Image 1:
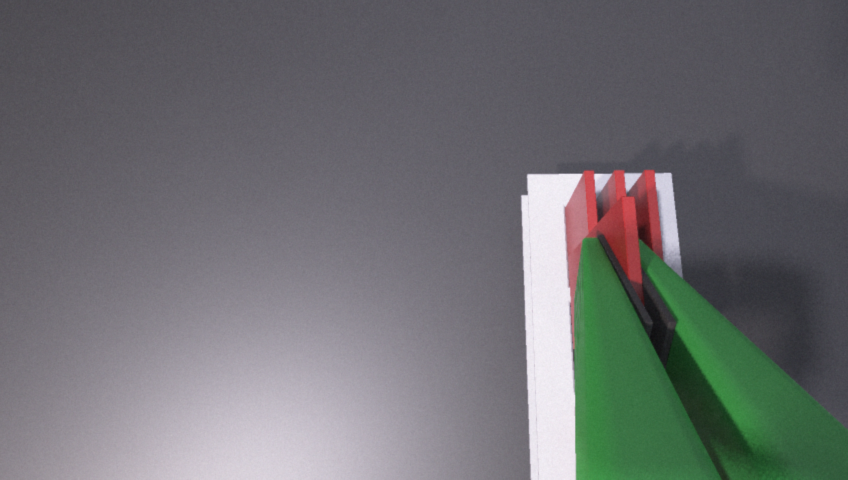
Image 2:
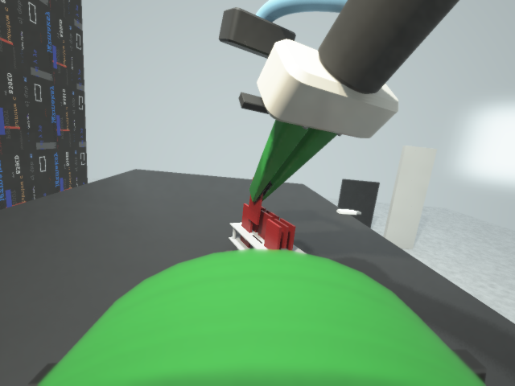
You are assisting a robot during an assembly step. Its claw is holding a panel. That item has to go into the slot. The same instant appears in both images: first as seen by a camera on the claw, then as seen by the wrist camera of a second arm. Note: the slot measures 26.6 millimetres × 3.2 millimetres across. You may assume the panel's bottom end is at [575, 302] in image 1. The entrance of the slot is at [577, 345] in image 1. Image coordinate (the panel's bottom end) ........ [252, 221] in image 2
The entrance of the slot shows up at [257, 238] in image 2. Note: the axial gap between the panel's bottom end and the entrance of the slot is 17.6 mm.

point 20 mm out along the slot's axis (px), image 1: [592, 337]
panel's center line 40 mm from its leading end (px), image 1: [618, 269]
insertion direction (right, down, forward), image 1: [0.06, 0.28, 0.96]
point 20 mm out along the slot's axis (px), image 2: [259, 222]
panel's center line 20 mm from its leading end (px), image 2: [254, 204]
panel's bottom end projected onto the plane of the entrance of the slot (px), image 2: [251, 235]
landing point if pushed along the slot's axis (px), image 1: [564, 312]
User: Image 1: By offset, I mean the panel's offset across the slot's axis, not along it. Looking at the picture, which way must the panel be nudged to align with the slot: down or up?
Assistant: Down
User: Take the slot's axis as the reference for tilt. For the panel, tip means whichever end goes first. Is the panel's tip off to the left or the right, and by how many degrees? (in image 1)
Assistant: The left, 3°
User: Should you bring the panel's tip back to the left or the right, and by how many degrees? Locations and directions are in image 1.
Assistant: The right, 3°
